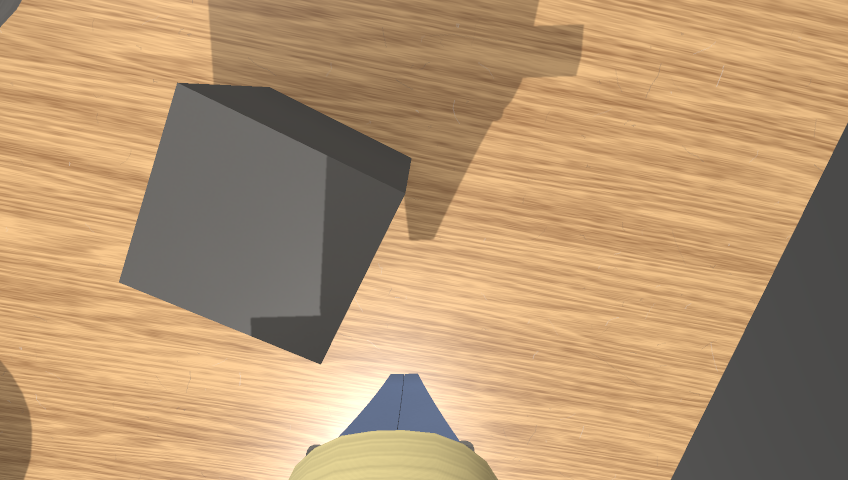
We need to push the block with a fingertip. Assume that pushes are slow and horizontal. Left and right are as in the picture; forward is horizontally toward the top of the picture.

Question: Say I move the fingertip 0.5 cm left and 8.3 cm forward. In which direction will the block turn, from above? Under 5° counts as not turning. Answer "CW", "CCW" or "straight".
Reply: CCW

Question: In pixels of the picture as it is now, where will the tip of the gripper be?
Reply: (385, 153)

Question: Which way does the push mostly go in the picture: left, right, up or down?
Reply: up

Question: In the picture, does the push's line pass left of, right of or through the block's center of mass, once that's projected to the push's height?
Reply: Right of it
